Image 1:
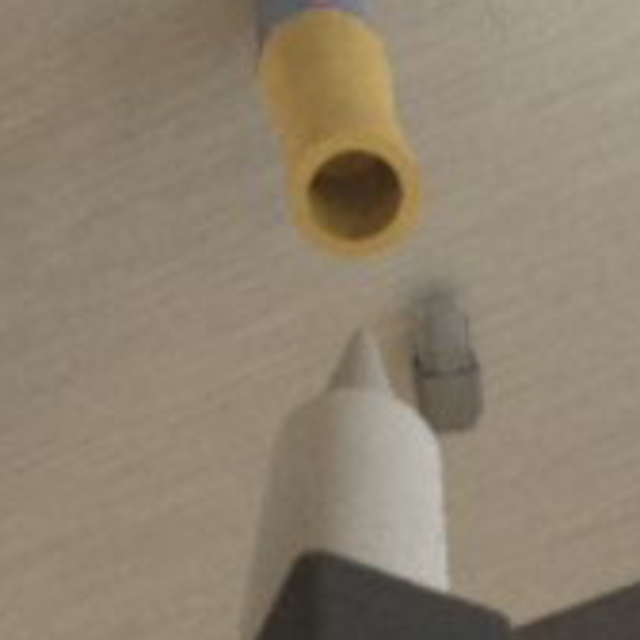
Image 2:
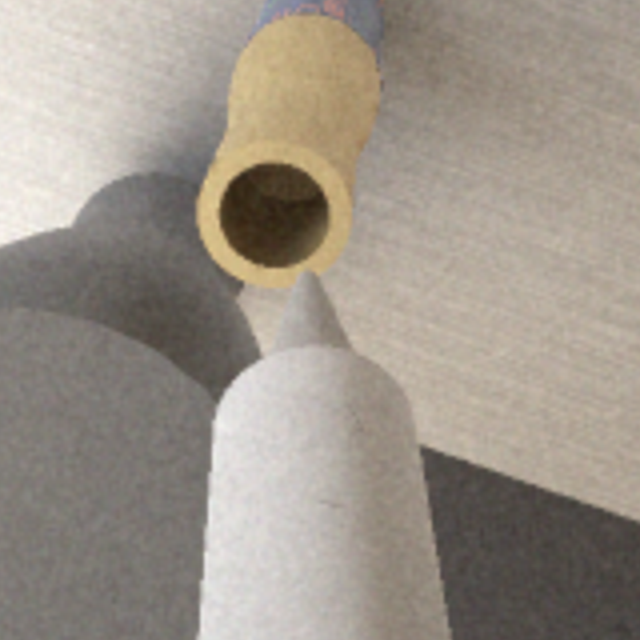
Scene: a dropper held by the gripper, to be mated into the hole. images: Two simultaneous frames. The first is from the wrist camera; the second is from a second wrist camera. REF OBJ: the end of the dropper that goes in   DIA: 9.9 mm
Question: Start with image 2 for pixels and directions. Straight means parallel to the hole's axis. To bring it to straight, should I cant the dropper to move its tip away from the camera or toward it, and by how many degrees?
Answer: Tip away from the camera, 5°

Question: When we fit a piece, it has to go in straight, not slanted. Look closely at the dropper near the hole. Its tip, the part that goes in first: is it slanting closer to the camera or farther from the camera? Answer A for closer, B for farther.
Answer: A

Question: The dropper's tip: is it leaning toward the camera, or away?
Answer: toward

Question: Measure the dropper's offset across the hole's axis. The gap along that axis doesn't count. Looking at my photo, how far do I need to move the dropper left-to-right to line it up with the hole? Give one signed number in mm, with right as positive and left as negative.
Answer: -4 mm

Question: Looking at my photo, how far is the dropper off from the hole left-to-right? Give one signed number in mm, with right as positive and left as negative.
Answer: +4 mm

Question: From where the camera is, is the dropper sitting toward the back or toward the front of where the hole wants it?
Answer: front

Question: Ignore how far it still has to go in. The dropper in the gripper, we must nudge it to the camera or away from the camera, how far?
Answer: Away from the camera, 4 mm.

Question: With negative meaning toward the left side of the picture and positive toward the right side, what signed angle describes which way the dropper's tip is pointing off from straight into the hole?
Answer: -5°
